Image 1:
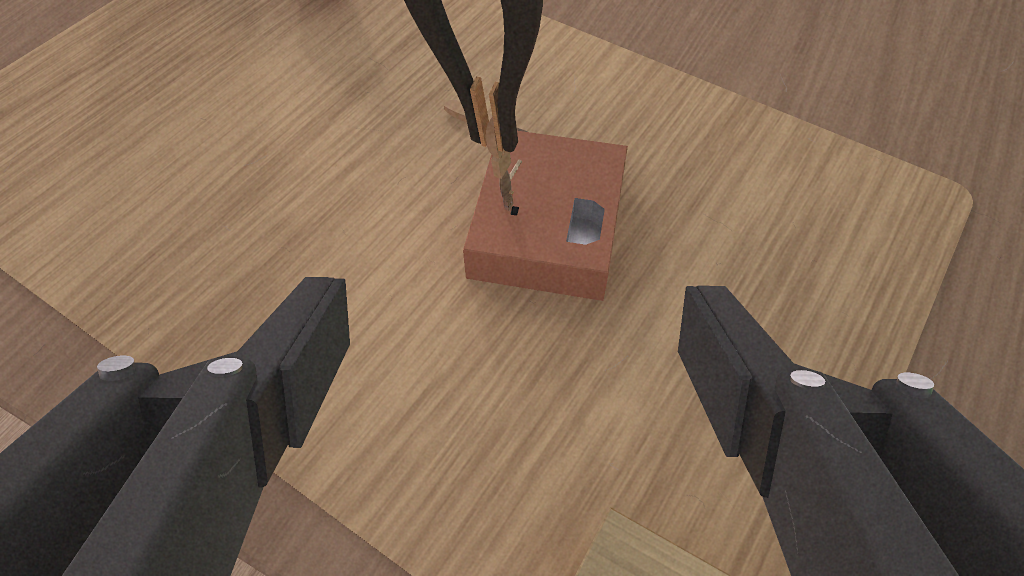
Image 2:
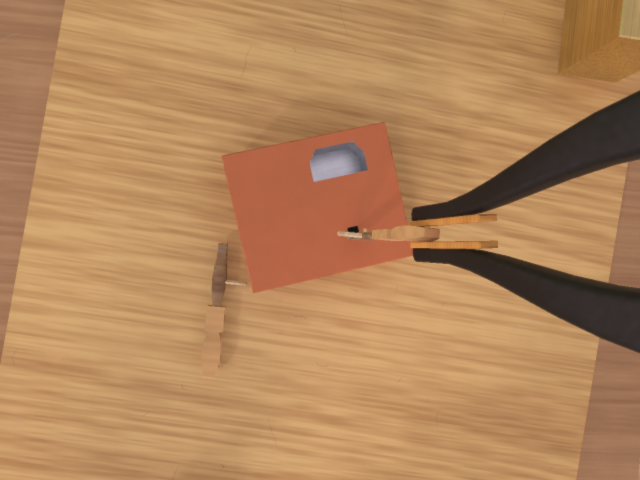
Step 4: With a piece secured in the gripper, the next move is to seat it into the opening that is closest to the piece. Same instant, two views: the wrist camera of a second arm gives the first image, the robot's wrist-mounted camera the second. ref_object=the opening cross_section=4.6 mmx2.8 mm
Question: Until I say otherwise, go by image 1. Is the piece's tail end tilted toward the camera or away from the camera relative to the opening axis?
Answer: toward
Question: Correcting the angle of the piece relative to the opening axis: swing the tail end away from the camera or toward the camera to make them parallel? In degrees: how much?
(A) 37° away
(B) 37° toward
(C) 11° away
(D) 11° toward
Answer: C
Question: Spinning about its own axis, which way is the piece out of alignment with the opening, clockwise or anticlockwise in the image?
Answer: It's out clockwise.
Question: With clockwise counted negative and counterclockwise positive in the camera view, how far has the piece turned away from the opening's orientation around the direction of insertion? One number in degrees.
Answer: -18°
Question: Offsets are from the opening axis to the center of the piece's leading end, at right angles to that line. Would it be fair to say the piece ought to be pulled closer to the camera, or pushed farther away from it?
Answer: pulled
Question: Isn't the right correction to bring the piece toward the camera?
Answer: Yes
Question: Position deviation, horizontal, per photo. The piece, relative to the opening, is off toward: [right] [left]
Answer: Left
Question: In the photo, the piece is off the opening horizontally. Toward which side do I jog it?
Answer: The right side
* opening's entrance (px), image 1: (514, 210)
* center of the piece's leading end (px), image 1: (509, 206)
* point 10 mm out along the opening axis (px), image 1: (514, 194)
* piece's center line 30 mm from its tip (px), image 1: (502, 167)
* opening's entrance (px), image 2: (353, 230)
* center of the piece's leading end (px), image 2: (351, 237)
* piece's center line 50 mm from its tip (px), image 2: (414, 233)
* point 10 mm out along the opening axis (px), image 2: (357, 229)
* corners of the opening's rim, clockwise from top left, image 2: (347, 228), (357, 225), (359, 232), (348, 234)
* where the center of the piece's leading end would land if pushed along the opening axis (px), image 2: (351, 237)
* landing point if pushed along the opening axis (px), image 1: (509, 207)
